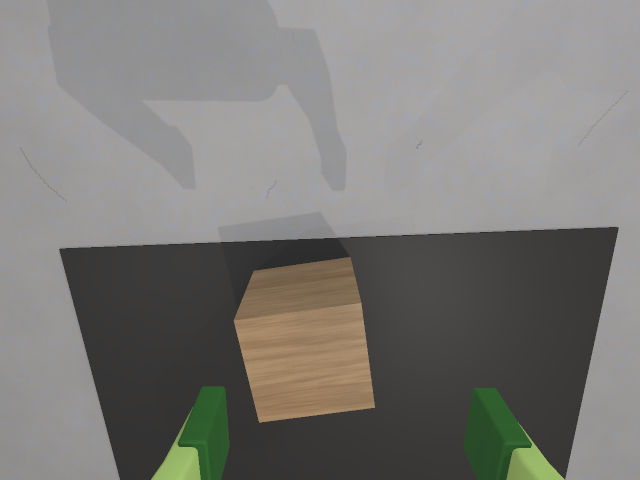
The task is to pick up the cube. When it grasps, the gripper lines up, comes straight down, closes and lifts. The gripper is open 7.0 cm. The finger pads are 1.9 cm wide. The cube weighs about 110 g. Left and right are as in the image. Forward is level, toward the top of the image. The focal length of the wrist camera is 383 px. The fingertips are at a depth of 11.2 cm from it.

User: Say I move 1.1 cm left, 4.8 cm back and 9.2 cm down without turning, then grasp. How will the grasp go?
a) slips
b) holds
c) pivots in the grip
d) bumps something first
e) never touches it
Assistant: b

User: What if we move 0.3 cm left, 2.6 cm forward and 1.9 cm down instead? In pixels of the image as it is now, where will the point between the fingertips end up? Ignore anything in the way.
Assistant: (336, 306)

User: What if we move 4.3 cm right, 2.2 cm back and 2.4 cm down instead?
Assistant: (456, 416)

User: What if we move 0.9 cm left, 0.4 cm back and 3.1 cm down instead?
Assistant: (317, 364)

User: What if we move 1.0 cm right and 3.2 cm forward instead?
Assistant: (387, 321)

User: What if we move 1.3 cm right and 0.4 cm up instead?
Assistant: (393, 429)

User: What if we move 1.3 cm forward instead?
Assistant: (349, 380)
